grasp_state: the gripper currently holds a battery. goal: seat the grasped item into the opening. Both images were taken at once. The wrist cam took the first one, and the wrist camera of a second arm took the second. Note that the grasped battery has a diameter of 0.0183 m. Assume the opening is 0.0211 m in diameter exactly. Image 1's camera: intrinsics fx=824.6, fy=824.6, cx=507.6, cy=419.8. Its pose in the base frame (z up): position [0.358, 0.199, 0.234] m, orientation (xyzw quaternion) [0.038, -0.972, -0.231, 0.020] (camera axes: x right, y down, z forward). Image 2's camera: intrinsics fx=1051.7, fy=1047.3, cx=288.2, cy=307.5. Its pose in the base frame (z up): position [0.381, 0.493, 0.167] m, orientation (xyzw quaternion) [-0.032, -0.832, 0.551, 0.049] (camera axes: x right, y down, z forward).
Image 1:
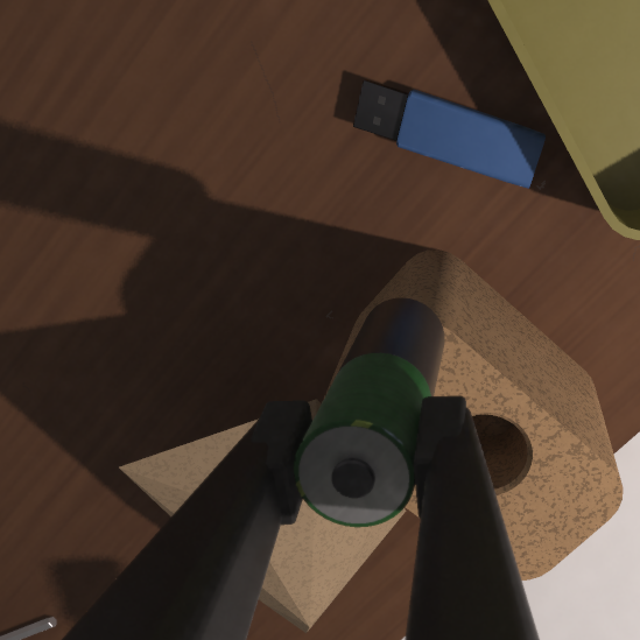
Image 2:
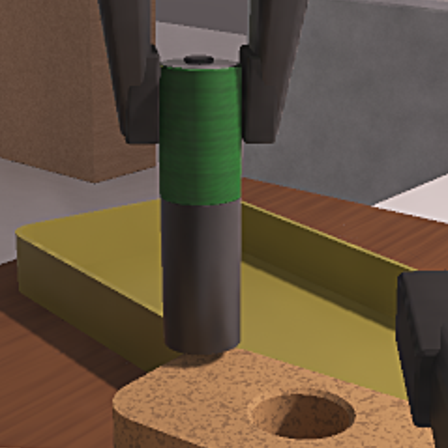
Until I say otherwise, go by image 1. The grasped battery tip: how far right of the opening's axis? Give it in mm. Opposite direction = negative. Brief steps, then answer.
Tip at (403, 337), opening at (484, 455)
Gap along the axis ≈ 2.9 mm
Pushed straight in, it lands at (404, 332)
Its miss has a component of 92.0 px left
Scale that way ≈ 4.3 px/mm
Offset = 92.0 / 4.3 = 21.4 mm
Answer: -21.4
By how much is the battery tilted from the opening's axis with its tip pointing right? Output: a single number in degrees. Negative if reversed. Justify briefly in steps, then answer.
Tip at (403, 337)
50 mm back along its center line: (369, 433)
If it were straight, that would be at (376, 445)
The difference has a component of 7.8 px left
At about 6.05 px/mm, that's 7.8 / 6.05 = 1.3 mm
Its tail end leans asin(1.3 / 50) = 1° that way, so its tip points right
Answer: 1
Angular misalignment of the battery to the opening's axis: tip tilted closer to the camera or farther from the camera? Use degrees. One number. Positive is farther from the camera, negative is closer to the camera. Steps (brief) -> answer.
Tip at (403, 337)
50 mm back along its center line: (369, 433)
If it were straight, that would be at (376, 445)
The difference has a component of 10.4 px closer to the camera
At about 5.27 px/mm, that's 10.4 / 5.27 = 2.0 mm
Its tail end leans asin(2.0 / 50) = 2° that way, so its tip points farther from the camera
Answer: 2
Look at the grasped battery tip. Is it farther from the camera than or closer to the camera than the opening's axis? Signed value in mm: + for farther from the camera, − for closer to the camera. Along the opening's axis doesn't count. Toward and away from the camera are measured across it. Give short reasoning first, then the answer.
Image 1: tip at (403, 337), opening at (484, 455)
Image 2: tip at (202, 341), opening at (301, 412)
Let g be the gap along the axis, d the offset away from image 1's camera, and s the offset to the right in image 1
s ≈ -21.4 mm
In image 1 it looks -26.0 mm out along the axis: 0.49 g + 0.87 d + 0.1 s = -26.0
In image 2 it looks 15.4 mm out along the axis: 0.88 g - 0.47 d + 0.05 s = 15.4
Solving: g = 3.1 mm, d = -29.2 mm
Answer: -29.2
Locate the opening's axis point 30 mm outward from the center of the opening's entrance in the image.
(483, 525)
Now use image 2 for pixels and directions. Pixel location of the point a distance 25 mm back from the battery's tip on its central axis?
(201, 240)
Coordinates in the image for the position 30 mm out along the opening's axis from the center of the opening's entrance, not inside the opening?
(308, 282)
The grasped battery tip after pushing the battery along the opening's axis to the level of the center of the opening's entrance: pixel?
(202, 352)
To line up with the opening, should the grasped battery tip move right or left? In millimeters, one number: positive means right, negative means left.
22.7
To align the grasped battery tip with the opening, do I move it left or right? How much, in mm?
22.7 mm right
